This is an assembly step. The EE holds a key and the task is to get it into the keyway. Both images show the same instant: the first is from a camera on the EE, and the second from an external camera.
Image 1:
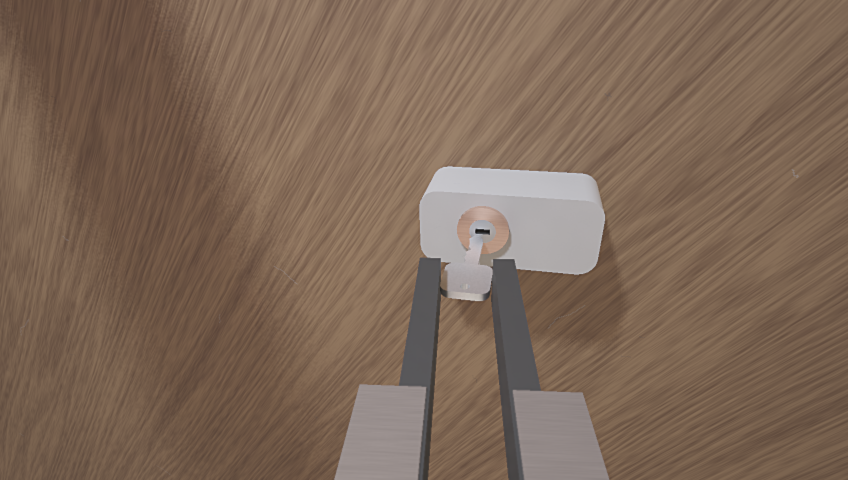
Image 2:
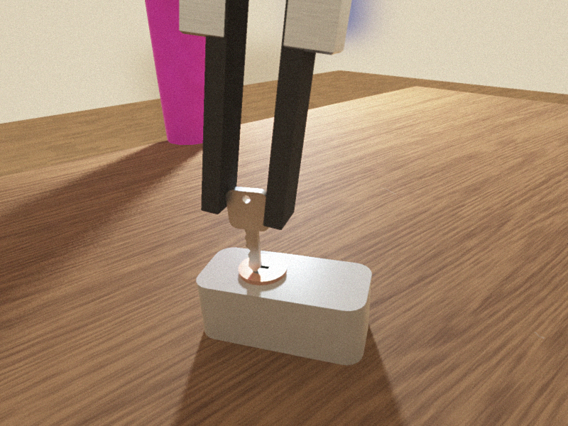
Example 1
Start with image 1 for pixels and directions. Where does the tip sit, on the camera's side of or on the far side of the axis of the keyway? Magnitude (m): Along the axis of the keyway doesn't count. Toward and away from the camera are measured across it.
far side, 0.004 m
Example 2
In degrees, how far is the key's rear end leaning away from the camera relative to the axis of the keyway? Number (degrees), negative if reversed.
2
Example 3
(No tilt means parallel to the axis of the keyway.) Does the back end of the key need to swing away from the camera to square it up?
No
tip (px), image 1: x=476, y=238
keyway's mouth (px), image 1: x=482, y=231
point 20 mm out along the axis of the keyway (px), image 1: x=477, y=252
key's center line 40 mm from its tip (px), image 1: x=465, y=287
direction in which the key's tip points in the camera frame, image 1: [0.21, -0.52, 0.83]
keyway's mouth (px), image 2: x=262, y=267
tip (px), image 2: x=255, y=269
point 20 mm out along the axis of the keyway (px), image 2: x=260, y=233
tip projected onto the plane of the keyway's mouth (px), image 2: x=255, y=270
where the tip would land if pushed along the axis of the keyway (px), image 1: x=476, y=237
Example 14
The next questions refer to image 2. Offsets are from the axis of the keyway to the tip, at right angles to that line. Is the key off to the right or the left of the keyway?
It's off to the left.
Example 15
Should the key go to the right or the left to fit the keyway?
It should go to the right.
